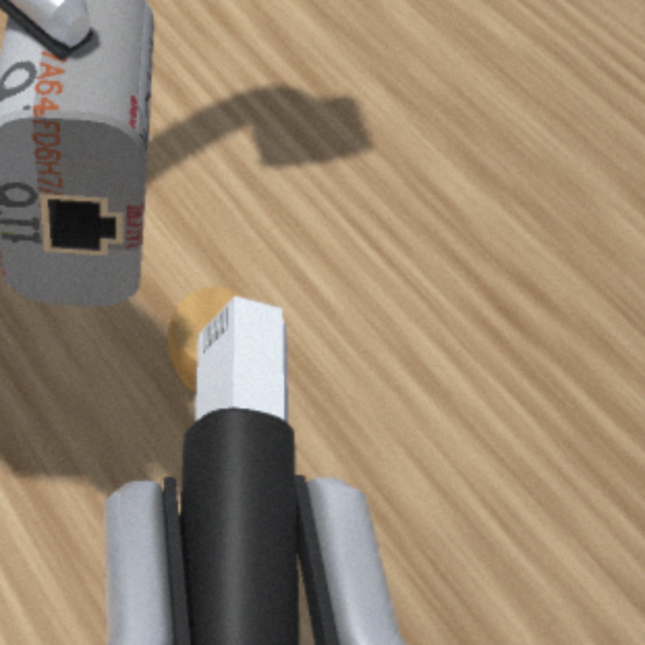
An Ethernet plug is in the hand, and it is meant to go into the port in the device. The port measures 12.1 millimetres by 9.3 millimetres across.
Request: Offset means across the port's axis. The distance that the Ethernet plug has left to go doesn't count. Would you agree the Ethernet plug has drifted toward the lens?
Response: No

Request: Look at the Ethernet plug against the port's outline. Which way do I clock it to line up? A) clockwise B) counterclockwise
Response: B

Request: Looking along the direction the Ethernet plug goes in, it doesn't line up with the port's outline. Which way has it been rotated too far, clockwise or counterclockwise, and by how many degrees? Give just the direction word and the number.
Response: clockwise 19

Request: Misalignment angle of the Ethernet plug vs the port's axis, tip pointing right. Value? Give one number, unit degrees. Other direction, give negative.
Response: +1
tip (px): (239, 320)
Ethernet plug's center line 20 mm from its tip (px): (237, 472)
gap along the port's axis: 12 mm
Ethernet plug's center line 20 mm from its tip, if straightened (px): (240, 470)
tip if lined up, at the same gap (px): (66, 301)
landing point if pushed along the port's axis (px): (238, 242)
